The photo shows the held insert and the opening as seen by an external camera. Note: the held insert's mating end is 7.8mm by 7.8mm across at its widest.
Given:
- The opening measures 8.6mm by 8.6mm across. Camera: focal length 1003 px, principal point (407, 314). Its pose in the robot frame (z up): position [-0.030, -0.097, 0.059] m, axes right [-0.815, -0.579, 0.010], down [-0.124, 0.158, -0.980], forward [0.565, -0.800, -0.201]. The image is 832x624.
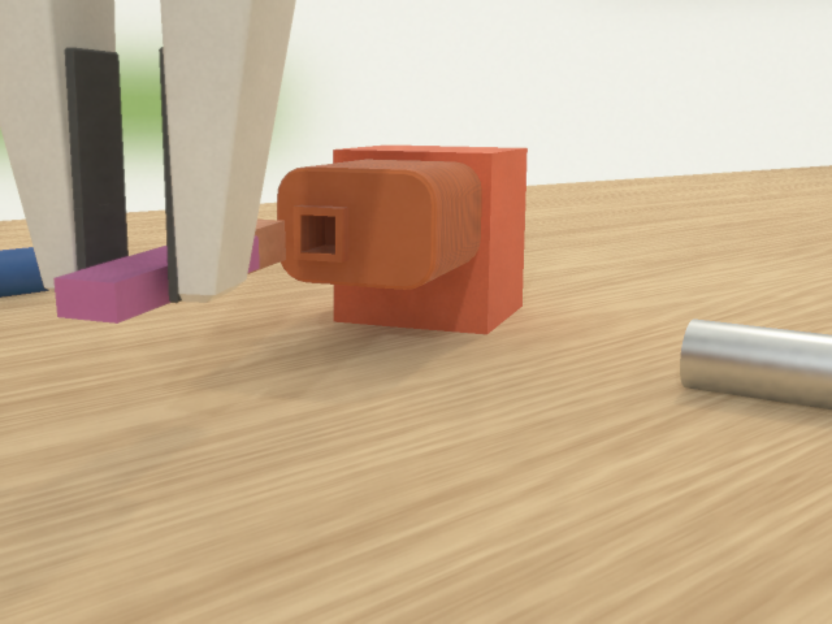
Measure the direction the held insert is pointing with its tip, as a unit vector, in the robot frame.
[0.24, -0.97, 0.05]
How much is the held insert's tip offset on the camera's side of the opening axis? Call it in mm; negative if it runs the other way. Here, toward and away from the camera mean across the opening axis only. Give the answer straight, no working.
3.7
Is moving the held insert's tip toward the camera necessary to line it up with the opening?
No
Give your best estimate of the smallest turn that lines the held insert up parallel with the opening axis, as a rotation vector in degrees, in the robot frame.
[3, 1, 2]
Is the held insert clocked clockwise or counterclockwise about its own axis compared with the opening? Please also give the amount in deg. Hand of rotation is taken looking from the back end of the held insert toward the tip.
0°
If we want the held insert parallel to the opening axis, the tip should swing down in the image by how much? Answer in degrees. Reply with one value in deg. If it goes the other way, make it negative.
2
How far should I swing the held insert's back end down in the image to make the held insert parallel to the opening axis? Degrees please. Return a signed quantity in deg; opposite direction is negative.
-2
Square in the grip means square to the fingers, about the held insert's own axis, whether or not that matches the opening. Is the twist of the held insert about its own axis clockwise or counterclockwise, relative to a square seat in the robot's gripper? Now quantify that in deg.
0°
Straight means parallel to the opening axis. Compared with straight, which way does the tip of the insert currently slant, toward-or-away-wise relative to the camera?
Toward the camera
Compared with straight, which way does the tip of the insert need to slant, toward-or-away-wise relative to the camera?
Away from the camera
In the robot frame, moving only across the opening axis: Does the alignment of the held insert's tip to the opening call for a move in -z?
Yes
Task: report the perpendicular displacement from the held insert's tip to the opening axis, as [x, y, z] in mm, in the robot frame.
[2.9, 0.8, -2.8]
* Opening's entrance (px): (317, 234)
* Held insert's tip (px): (269, 238)
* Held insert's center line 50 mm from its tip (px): (112, 291)
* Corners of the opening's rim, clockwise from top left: (300, 214), (334, 216), (335, 254), (300, 252)
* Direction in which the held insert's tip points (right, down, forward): [0.36, -0.23, 0.90]
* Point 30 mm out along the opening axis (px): (256, 251)
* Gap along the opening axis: 29.9 mm
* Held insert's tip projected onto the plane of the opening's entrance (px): (329, 223)
